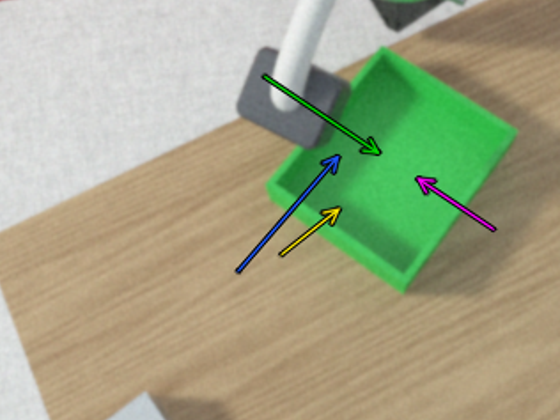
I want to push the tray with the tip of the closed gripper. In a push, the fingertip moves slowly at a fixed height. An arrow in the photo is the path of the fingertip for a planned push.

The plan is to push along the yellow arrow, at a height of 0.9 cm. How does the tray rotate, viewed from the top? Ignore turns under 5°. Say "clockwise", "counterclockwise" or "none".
none
